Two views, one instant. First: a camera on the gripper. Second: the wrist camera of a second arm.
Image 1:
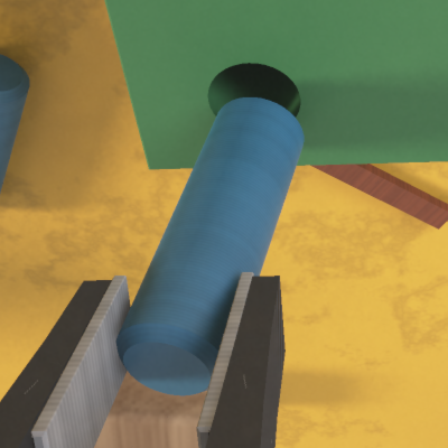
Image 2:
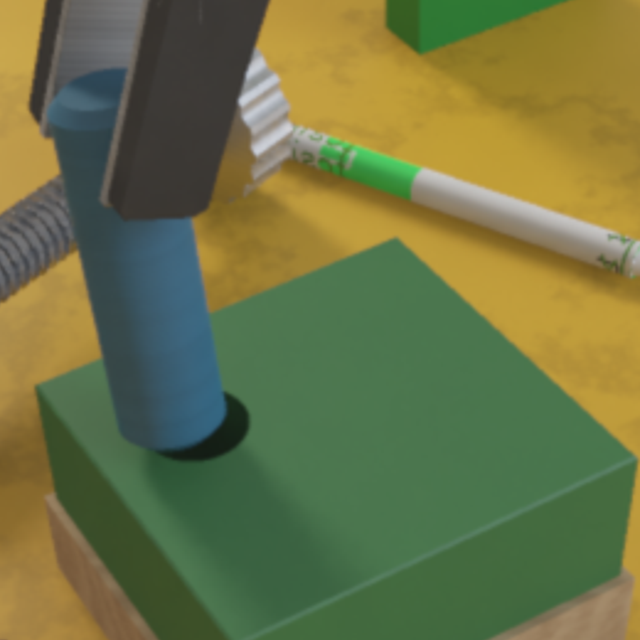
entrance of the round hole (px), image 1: x=254, y=99
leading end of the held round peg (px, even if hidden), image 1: x=262, y=125
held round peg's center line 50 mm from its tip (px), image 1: x=183, y=327
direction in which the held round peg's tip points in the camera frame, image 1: [0.14, -0.66, 0.74]
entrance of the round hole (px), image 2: x=195, y=423
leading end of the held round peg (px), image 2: x=173, y=426
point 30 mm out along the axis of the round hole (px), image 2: x=180, y=277
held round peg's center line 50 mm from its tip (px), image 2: x=115, y=141
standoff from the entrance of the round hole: 3 mm
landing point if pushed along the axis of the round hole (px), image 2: x=175, y=438
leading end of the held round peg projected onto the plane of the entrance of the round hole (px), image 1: x=263, y=117

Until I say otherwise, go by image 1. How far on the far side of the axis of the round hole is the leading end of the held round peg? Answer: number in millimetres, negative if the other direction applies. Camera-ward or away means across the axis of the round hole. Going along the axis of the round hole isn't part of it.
4

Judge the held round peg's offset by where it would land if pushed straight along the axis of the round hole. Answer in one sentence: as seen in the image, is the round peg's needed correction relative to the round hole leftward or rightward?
Its needed correction is leftward.

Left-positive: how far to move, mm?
2 mm

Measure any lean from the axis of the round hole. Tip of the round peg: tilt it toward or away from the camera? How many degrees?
Away, 2°

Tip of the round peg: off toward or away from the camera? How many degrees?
Toward, 2°

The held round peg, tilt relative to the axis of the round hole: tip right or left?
right

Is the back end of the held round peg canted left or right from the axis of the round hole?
left
